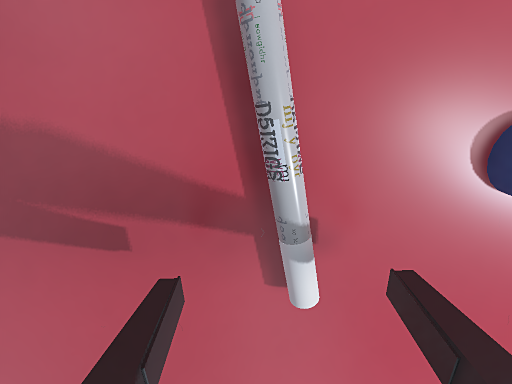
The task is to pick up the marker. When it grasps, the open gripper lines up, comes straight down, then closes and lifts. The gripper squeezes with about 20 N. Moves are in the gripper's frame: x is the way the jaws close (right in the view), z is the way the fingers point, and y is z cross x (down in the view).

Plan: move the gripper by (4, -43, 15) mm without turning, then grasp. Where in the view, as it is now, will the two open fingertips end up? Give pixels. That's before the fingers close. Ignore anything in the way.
(186, 186) and (395, 178)

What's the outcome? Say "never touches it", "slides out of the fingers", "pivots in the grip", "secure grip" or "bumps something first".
slides out of the fingers
